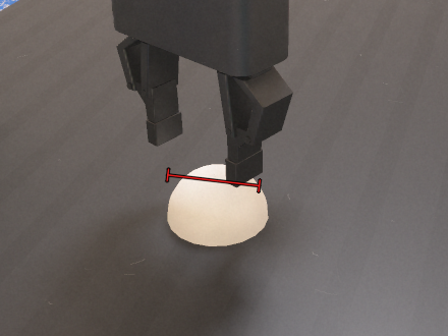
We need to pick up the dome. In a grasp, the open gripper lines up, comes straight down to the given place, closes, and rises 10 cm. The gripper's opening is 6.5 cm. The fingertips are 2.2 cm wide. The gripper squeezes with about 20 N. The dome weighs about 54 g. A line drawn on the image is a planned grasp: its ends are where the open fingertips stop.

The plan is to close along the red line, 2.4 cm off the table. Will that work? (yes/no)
no
